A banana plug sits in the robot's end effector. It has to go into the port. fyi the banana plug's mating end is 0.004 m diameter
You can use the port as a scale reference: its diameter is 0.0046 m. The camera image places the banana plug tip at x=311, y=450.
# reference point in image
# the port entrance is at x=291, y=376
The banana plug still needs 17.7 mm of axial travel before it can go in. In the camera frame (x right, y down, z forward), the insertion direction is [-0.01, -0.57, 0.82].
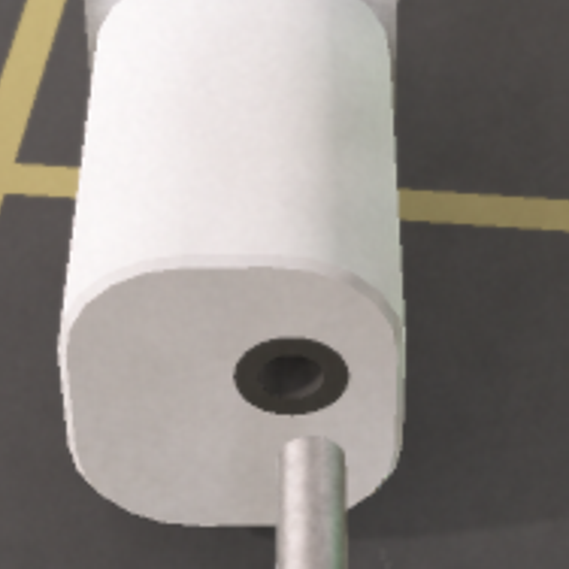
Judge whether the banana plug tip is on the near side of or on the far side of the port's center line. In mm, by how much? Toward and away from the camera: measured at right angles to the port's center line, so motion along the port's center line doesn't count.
14.1 mm to the near side
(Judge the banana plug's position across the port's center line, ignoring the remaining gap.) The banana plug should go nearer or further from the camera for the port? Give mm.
Further, 14.1 mm.
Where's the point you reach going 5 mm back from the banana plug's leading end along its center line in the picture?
x=311, y=522
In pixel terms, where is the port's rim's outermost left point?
x=258, y=376
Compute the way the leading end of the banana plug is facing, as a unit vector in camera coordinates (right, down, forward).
[-0.01, -0.57, 0.82]
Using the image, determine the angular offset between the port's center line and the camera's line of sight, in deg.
49
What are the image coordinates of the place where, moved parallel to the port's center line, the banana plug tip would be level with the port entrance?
x=310, y=233
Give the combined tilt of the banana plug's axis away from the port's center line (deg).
0
